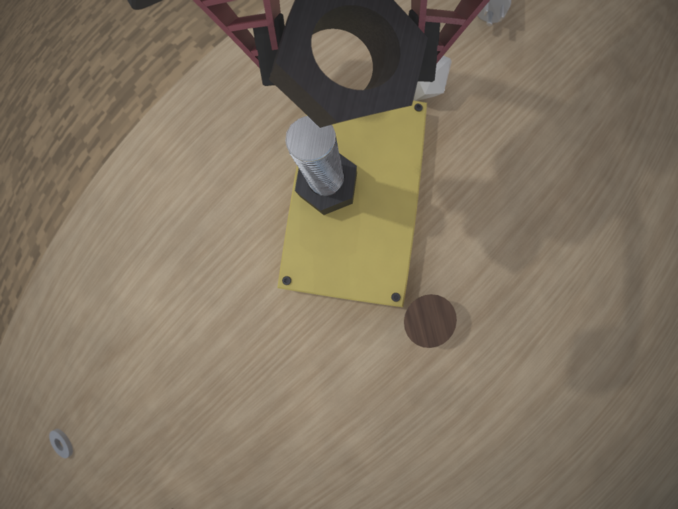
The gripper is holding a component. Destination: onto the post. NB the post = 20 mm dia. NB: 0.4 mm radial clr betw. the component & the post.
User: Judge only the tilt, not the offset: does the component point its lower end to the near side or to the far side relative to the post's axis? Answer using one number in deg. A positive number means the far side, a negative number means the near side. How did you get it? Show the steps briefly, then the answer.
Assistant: Lower end at (336, 63)
10 mm back along its center line: (348, 54)
If it were straight, that would be at (333, 41)
The difference has a component of 12.4 px to the near side
At about 3.18 px/mm, that's 12.4 / 3.18 = 3.9 mm
Its rear end leans asin(3.9 / 10) = 23° that way, so its lower end points to the far side
Answer: 23
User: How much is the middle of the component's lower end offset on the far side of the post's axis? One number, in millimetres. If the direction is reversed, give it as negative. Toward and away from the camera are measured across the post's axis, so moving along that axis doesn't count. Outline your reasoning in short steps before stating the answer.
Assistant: Lower end at (336, 63), post at (310, 137)
Gap along the axis ≈ 41.8 mm
Pushed straight on, it lands at (343, 125)
Its miss has a component of 3.9 px to the far side
Scale that way ≈ 2.37 px/mm
Offset = 3.9 / 2.37 = 1.6 mm
Answer: 1.6
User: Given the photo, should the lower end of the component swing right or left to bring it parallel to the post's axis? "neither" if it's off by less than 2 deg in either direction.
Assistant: Right
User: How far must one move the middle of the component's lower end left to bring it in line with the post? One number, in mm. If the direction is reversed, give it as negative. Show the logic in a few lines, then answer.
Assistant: Lower end at (336, 63), post at (310, 137)
Gap along the axis ≈ 41.8 mm
Pushed straight on, it lands at (343, 125)
Its miss has a component of 35.8 px right
Scale that way ≈ 2.65 px/mm
Offset = 35.8 / 2.65 = 13.5 mm
Answer: 13.5
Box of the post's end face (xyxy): [286, 115, 333, 159]
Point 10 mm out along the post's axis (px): (306, 126)
